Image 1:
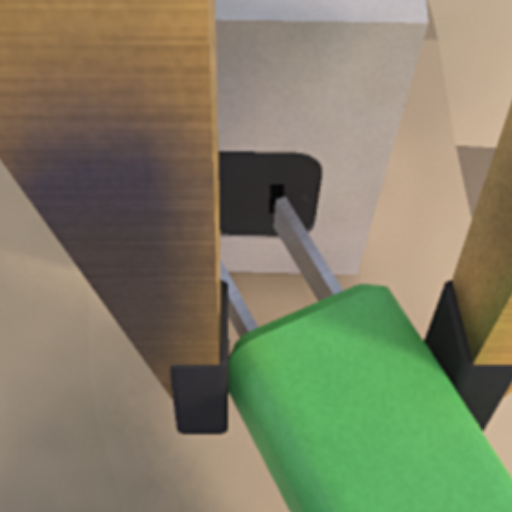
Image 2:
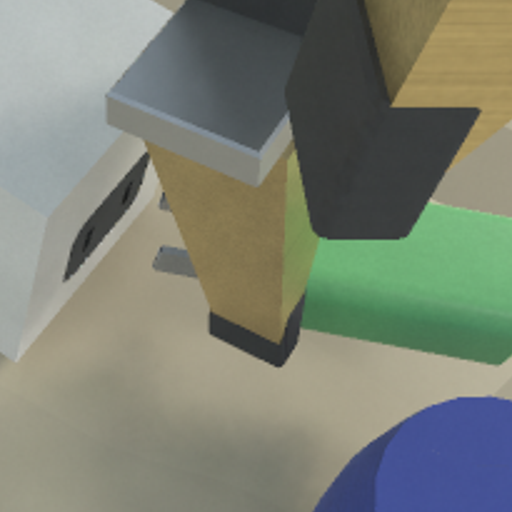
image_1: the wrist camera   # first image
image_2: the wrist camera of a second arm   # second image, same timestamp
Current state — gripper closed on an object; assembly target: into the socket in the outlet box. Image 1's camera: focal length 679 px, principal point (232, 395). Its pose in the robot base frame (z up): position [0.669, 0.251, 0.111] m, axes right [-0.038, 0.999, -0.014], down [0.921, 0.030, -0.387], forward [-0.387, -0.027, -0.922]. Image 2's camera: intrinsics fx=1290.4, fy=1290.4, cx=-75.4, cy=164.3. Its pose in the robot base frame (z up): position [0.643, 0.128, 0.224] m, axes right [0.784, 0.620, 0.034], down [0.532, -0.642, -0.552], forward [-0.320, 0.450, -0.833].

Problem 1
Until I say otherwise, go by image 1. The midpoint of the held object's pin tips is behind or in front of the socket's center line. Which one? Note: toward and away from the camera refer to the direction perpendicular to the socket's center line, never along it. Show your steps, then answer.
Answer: Image 1: tip at (239, 226), socket at (236, 198)
Image 2: tip at (159, 226), socket at (107, 216)
Let g be the gap along the axis, d the offset away from image 1's camera, and s the offset to the right in image 1
s ≈ 0.6 mm
In image 1 it looks 3.9 mm out along the axis: 0.78 g + 0.63 d = 3.9
In image 2 it looks 8.4 mm out along the axis: 0.98 g + 0.16 d + 0.1 s = 8.4
Solving: g = 9.4 mm, d = -5.4 mm
So: in front

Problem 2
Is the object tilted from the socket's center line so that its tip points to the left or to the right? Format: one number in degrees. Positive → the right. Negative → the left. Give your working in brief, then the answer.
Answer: Tip at (239, 226)
30 mm back along its center line: (339, 400)
If it were straight, that would be at (231, 419)
The difference has a component of 108.8 px to the right
At about 7.75 px/mm, that's 108.8 / 7.75 = 14.0 mm
Its back end leans asin(14.0 / 30) = 28° that way, so its tip points to the left
So: -28

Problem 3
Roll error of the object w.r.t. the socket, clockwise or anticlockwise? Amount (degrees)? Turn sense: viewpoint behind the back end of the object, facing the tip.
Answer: clockwise, 1°

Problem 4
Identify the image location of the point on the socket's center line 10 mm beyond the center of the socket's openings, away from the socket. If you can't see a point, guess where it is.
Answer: (234, 251)

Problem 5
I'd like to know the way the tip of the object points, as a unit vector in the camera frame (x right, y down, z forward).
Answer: [-0.43, -0.84, 0.33]

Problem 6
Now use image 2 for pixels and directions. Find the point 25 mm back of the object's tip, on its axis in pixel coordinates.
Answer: (300, 253)

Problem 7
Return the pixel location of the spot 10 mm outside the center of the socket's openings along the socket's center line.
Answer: (153, 246)

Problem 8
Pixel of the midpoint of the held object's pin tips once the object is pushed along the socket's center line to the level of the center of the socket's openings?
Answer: (114, 197)

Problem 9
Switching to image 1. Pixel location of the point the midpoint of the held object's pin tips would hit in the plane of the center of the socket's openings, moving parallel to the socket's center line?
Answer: (241, 174)

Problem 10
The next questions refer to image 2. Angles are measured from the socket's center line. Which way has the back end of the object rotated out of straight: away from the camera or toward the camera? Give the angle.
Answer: Away from the camera, 17°

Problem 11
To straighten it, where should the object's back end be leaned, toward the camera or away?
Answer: It should be leaned toward the camera.
